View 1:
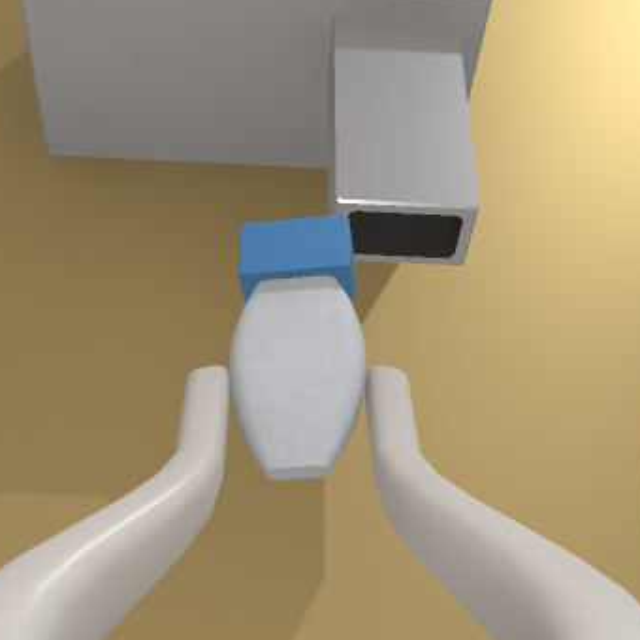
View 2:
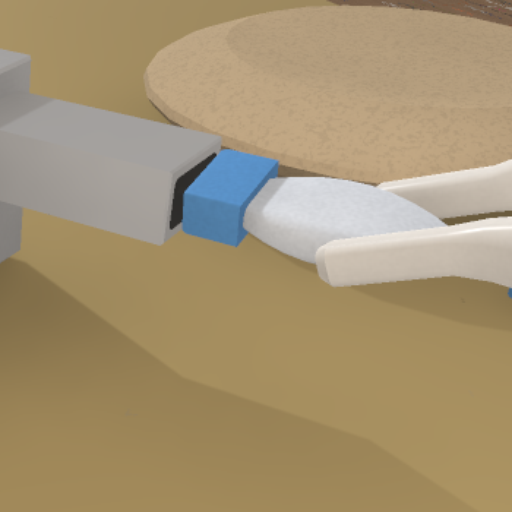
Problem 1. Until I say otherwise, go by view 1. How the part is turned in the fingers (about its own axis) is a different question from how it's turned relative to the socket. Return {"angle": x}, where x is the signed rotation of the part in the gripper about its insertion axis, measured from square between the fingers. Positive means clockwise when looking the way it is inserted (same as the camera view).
{"angle": -7}
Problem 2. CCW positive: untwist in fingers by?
-7°
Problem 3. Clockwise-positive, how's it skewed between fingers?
-7°
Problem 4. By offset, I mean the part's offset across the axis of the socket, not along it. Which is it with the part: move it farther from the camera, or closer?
Move it farther from the camera, 9 mm.
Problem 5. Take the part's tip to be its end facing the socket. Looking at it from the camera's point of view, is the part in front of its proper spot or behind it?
front
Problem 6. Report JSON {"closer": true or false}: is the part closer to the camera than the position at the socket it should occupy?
{"closer": true}
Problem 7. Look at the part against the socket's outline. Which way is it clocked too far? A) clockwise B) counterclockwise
B
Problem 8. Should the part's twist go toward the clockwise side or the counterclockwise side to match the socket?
clockwise
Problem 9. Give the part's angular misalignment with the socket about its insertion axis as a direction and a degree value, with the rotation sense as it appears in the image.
anticlockwise 11 deg
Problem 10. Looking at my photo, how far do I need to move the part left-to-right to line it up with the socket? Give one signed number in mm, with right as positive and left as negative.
+15 mm
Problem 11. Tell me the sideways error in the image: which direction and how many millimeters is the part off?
Left, 15 mm
